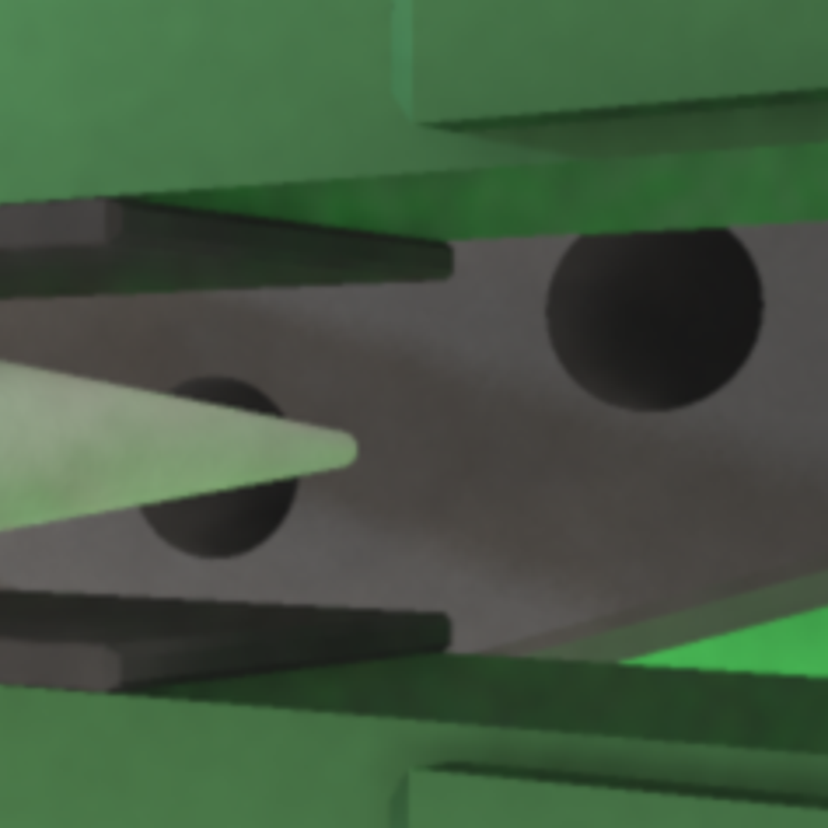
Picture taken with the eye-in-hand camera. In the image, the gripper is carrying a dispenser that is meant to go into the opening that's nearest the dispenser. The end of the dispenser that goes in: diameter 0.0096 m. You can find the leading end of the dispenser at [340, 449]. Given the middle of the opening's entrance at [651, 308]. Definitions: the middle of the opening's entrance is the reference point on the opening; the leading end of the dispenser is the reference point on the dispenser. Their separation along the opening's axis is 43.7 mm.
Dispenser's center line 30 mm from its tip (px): [64, 446]
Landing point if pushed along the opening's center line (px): [641, 450]
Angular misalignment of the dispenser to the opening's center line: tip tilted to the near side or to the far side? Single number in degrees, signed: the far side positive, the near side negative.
2
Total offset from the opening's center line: 9.6 mm
